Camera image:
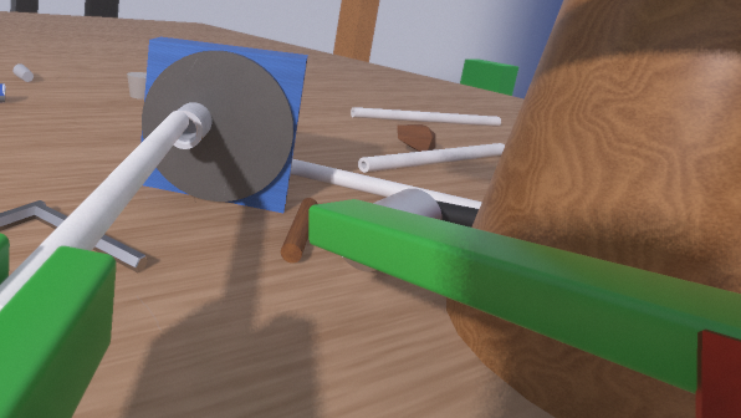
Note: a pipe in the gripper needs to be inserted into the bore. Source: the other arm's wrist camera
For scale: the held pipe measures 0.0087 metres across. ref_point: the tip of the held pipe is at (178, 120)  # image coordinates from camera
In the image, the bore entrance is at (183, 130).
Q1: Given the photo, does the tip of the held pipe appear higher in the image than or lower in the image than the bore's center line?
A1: Higher
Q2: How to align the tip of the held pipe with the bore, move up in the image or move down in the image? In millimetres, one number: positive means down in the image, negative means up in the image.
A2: +6.6
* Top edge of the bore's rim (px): (183, 117)
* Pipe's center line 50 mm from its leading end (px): (146, 157)
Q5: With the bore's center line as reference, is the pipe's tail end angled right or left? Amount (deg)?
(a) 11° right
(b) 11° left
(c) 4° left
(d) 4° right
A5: d
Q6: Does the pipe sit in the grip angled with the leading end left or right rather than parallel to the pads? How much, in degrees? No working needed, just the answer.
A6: 0°
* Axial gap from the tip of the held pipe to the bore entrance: 11.1 mm
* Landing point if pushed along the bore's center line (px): (185, 115)
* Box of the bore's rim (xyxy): [171, 117, 195, 142]
